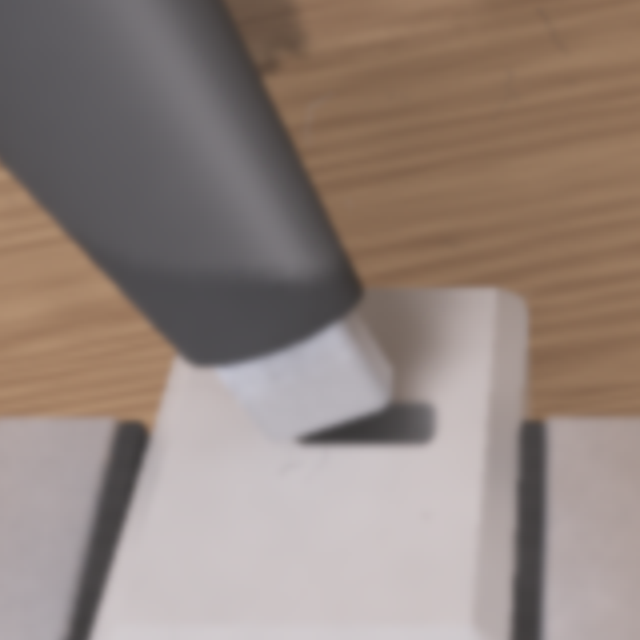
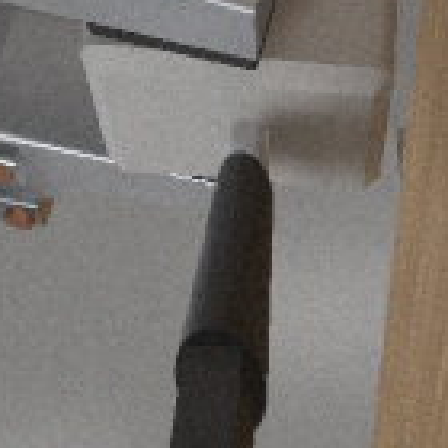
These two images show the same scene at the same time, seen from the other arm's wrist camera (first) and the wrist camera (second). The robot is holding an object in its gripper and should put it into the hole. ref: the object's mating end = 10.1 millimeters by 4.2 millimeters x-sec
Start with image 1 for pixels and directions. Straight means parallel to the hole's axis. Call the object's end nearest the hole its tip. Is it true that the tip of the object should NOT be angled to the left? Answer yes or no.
no
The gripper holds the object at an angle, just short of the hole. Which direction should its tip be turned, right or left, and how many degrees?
Left, 19 degrees
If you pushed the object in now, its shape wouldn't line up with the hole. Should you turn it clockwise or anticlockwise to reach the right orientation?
Turn it clockwise.
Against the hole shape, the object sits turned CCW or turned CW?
CCW
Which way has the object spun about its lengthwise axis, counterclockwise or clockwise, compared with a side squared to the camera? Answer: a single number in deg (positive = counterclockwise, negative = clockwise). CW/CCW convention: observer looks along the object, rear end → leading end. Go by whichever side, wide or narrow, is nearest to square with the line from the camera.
-25
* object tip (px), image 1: (331, 406)
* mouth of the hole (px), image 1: (366, 423)
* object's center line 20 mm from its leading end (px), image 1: (187, 199)
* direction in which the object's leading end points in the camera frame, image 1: [0.34, 0.67, 0.66]
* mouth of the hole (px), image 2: (252, 147)
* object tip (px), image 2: (251, 149)
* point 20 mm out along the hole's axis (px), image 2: (241, 285)
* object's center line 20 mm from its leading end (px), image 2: (237, 258)
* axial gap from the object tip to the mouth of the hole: 1.8 mm
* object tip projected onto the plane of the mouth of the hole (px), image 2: (252, 137)
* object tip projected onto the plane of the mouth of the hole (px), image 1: (334, 423)
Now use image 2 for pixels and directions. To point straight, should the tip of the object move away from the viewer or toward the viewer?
toward
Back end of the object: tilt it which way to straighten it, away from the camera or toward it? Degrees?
Away from the camera, 20°
